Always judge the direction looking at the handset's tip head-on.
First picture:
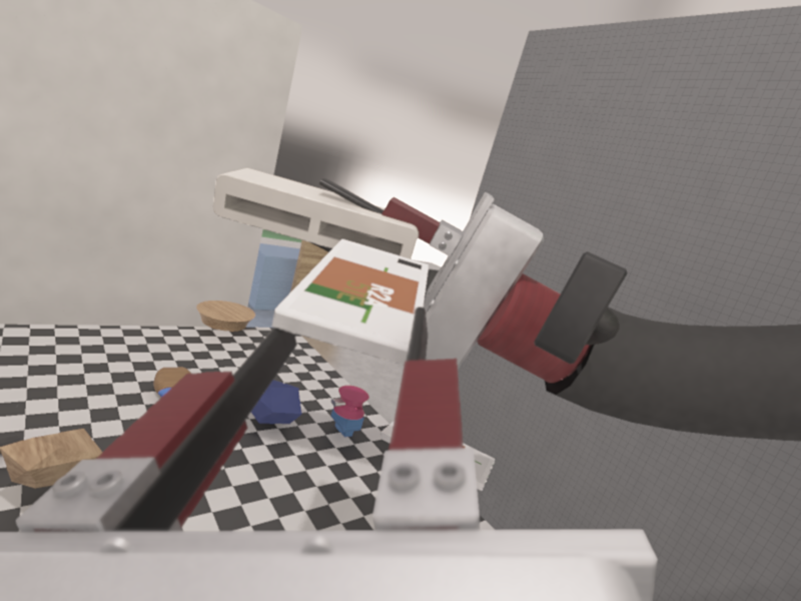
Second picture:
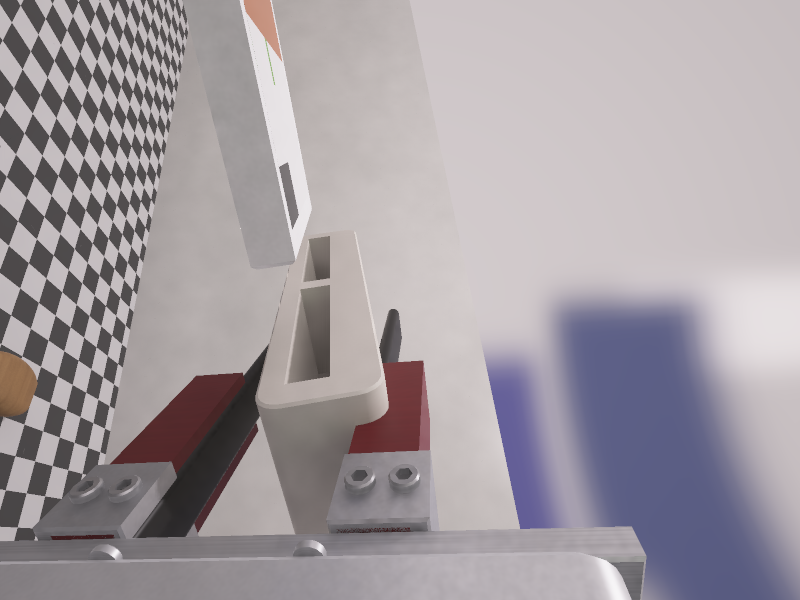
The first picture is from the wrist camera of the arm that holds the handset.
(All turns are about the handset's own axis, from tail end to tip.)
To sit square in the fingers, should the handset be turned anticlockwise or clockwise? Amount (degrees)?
clockwise, 22°
